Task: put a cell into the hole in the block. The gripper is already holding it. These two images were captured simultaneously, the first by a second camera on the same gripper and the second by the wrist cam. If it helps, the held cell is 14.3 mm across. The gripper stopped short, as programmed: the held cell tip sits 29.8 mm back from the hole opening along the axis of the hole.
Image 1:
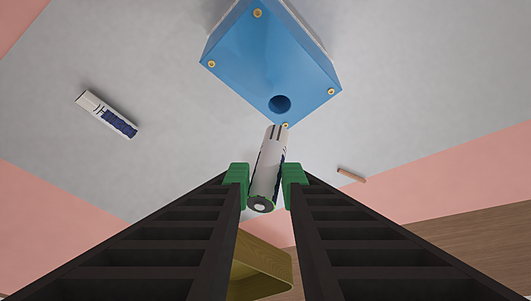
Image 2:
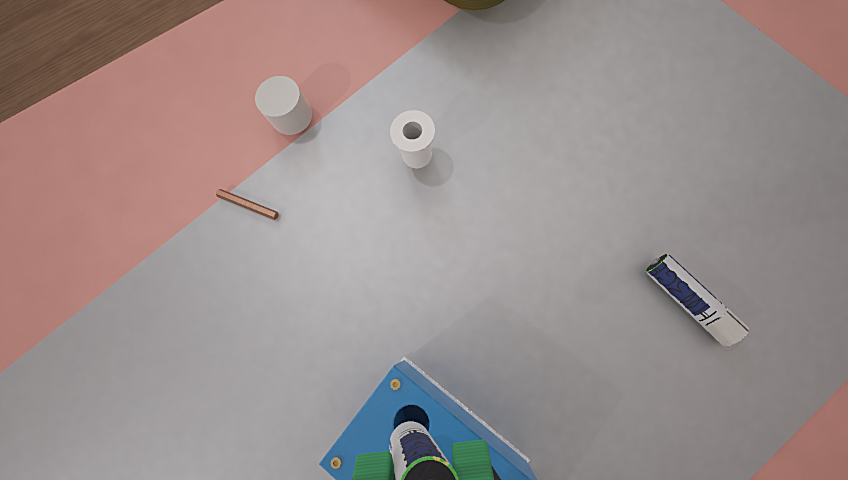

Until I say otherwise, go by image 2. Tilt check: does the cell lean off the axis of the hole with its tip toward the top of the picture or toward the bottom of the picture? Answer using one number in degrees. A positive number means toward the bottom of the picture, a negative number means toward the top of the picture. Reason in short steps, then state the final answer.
Tip at x=410, y=443
30 mm back along its center line: x=419, y=467
If it were straight, that would be at x=399, y=471
The difference has a component of 4.2 px toward the top of the picture
At about 4.01 px/mm, that's 4.2 / 4.01 = 1.0 mm
Its rear end leans asin(1.0 / 30) = 2° that way, so its tip points toward the bottom of the picture
=> 2

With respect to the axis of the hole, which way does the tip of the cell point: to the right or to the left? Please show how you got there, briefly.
Tip at x=410, y=443
30 mm back along its center line: x=419, y=467
If it were straight, that would be at x=399, y=471
The difference has a component of 20.7 px to the right
At about 3.64 px/mm, that's 20.7 / 3.64 = 5.7 mm
Its rear end leans asin(5.7 / 30) = 11° that way, so its tip points to the left
=> left
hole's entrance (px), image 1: x=279, y=105
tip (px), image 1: x=277, y=133
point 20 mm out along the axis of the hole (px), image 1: x=280, y=123
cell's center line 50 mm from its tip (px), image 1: x=259, y=205
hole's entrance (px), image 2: x=411, y=424
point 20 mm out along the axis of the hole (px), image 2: x=406, y=435
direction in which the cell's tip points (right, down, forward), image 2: [-0.12, 0.25, 0.96]
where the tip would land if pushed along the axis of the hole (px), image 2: x=417, y=425
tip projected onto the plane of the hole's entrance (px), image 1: x=276, y=104
